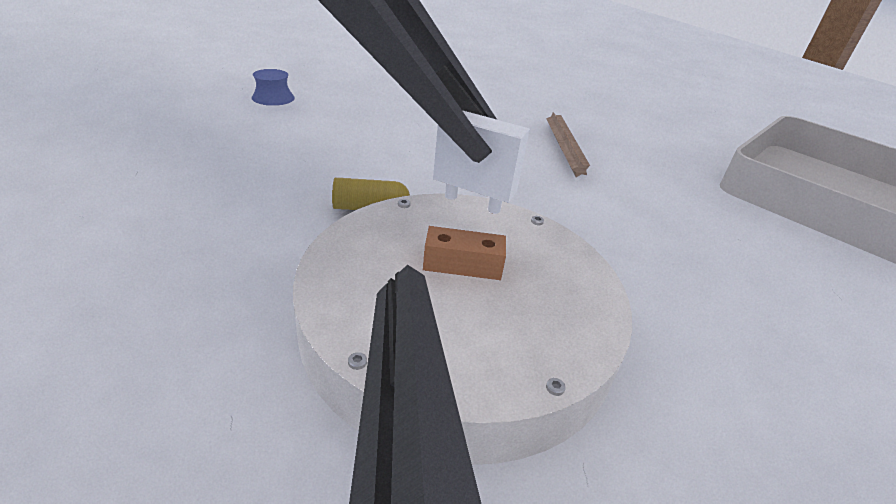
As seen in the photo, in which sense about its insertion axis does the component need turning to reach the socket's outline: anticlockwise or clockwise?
anticlockwise
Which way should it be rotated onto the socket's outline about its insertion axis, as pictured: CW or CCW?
CCW
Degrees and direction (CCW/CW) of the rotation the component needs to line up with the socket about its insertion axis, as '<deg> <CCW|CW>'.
20 CCW
